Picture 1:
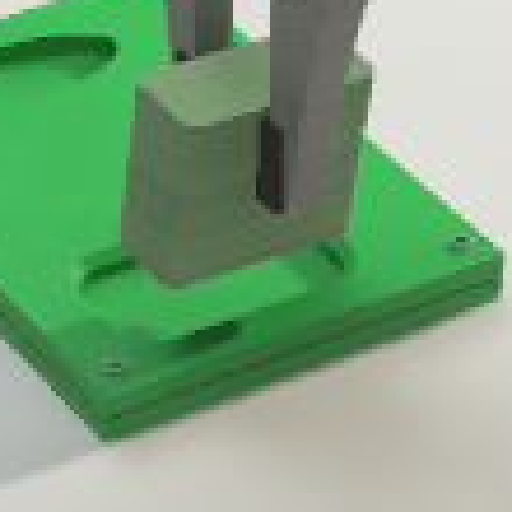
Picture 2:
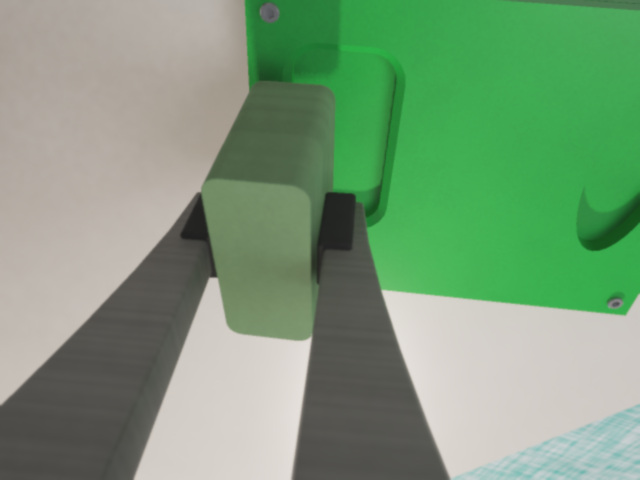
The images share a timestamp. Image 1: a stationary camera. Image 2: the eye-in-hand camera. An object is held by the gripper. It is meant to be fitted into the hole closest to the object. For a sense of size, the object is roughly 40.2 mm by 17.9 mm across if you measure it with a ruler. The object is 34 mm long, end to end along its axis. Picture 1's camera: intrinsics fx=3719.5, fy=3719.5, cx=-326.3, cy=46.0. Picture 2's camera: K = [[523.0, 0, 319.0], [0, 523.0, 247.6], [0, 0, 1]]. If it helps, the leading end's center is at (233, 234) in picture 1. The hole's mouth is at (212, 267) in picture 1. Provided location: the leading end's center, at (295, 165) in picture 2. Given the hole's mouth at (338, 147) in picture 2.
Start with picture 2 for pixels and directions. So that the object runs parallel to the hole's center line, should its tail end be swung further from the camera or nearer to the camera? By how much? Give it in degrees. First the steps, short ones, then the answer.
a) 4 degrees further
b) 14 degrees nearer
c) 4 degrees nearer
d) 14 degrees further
If it were straight, the object would be seen about 32° from end-on
It's seen about 36° from end-on
Its tail end leans 36 - 32 = 4° further from the camera, so its leading end points nearer to the camera
Final answer: c

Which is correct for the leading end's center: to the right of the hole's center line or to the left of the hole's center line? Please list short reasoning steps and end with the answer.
Leading end at (295, 165), hole at (338, 147)
Gap along the axis ≈ 13.9 mm
Pushed straight in, it lands at (303, 136)
Its miss has a component of 37.3 px to the left
Scale that way ≈ 4.01 px/mm
Offset = 37.3 / 4.01 = 9.3 mm
Final answer: Left

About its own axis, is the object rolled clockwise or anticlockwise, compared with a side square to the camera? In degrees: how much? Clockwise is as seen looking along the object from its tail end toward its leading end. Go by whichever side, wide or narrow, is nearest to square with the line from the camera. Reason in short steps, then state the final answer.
Across its leading end, its midline runs from (256, 162) to (333, 168)
Square to the camera, that would run from (257, 153) to (332, 177)
So it's rolled about 16° anticlockwise
Final answer: Anticlockwise, 16 degrees

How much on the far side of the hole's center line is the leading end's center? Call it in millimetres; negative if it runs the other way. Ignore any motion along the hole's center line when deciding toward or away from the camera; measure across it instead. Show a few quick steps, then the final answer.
Picture 2: leading end at (295, 165), hole at (338, 147)
Picture 1: leading end at (233, 234), hole at (212, 267)
Let g be the gap along the axis, d the offset away from picture 2's camera, and s the offset to the right in picture 2
s ≈ -9.3 mm
In picture 2 it looks 5.5 mm out along the axis: 0.49 g + 0.87 d + 0.06 s = 5.5
In picture 1 it looks 6.0 mm out along the axis: 0.8 g + 0.27 d + 0.53 s = 6.0
Solving: g = 14.0 mm, d = -0.9 mm
Final answer: -0.9

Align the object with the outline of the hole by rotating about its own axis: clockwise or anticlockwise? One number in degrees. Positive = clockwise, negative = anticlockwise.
2

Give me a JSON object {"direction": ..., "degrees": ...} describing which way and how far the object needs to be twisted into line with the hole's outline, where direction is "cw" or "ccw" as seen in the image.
{"direction": "cw", "degrees": 2}

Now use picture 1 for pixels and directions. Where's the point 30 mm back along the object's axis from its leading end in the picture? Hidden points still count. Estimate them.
(254, 93)

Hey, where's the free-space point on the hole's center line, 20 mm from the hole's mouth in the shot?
(217, 176)

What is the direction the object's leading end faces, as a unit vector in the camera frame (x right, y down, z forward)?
[-0.03, 0.84, 0.55]

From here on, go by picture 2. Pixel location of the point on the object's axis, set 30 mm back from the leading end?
(267, 256)

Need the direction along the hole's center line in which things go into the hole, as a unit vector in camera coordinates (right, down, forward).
[0.11, -0.64, 0.76]

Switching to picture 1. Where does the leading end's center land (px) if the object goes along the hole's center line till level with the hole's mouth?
(230, 297)
